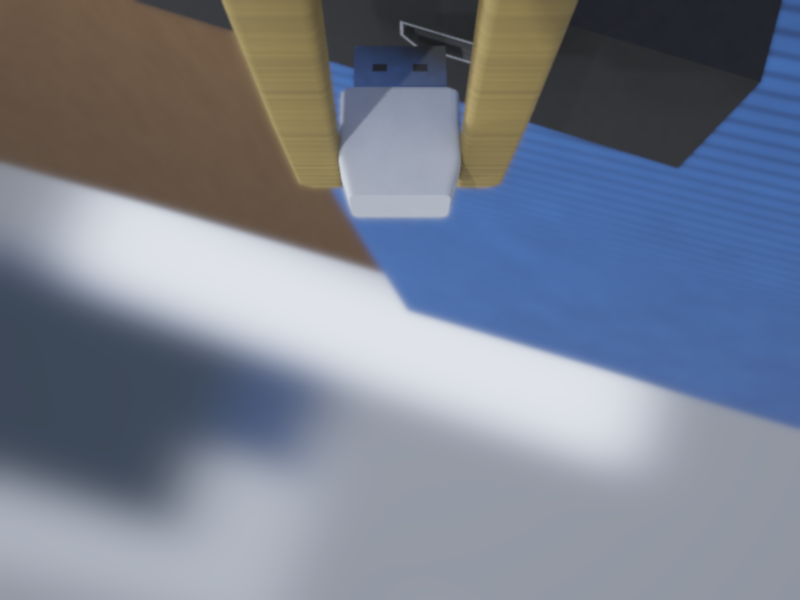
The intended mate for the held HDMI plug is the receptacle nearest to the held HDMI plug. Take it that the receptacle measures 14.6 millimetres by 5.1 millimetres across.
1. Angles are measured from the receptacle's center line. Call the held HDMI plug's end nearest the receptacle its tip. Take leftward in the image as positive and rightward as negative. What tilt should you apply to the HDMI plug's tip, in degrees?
-17.0°
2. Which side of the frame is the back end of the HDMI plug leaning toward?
Right
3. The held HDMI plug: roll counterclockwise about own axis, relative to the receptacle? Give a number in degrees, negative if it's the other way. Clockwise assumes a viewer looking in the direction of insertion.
0.9
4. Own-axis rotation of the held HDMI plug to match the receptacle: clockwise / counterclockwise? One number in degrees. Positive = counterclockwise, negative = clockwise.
-0.9
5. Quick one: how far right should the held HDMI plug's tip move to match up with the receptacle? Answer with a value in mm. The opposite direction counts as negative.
6
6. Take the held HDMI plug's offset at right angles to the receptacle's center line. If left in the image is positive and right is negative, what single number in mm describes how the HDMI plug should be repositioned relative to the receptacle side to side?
-6 mm
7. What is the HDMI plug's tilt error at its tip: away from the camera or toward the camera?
The tip is off by 11.8° away from the camera.
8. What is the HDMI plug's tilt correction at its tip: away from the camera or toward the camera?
The tip needs 11.8° toward the camera.
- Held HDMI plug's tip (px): (399, 54)
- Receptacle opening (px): (446, 45)
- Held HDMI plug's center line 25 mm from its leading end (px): (399, 196)
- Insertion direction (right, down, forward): [0.32, -0.93, 0.19]
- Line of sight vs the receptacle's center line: 59.8°
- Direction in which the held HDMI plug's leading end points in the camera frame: [0.00, -0.94, 0.34]
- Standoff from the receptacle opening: 4 mm
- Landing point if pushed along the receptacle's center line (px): (408, 32)
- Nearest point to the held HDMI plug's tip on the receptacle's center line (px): (438, 67)
